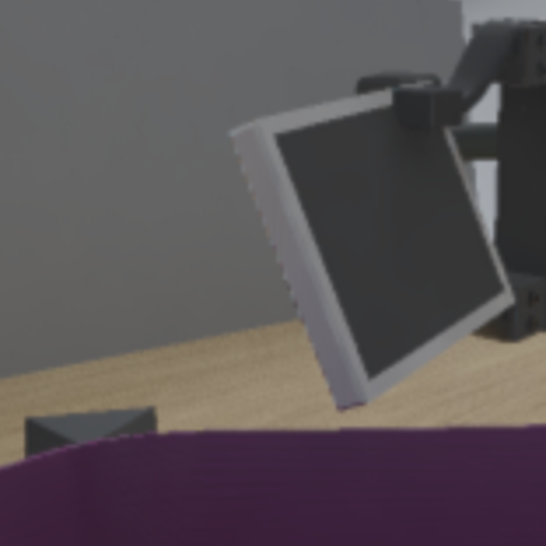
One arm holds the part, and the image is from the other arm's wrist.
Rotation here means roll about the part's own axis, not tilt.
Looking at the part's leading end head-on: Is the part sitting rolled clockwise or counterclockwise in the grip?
Counterclockwise
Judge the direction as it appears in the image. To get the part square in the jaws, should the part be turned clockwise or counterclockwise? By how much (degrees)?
Clockwise, 24°
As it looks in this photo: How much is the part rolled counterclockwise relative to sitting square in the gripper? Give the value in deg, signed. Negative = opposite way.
24
